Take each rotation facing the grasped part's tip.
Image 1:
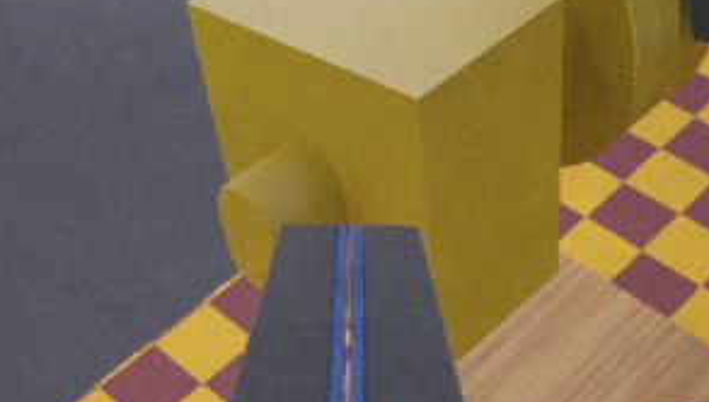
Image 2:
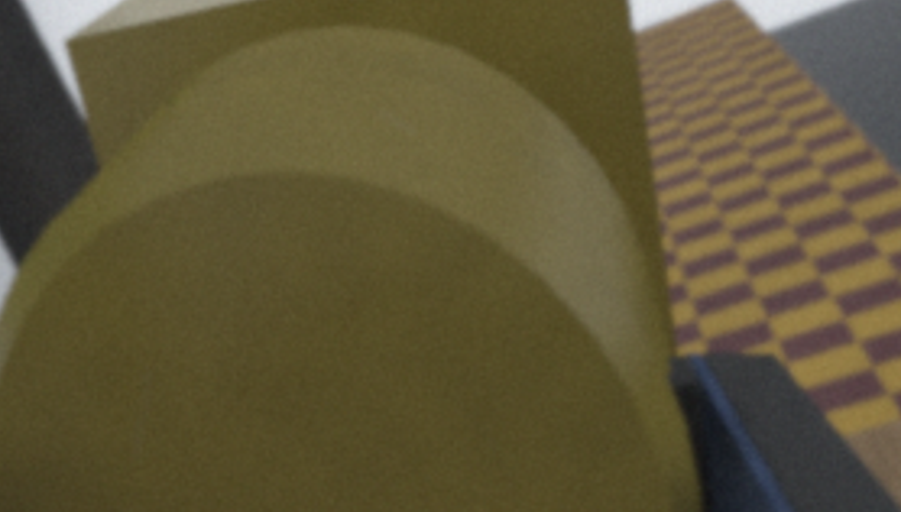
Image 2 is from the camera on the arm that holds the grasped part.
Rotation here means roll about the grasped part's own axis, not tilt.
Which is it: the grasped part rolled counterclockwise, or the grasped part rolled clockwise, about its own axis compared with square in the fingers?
clockwise
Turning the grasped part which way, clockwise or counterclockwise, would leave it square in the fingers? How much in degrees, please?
13° counterclockwise
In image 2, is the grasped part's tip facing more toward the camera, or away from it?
away
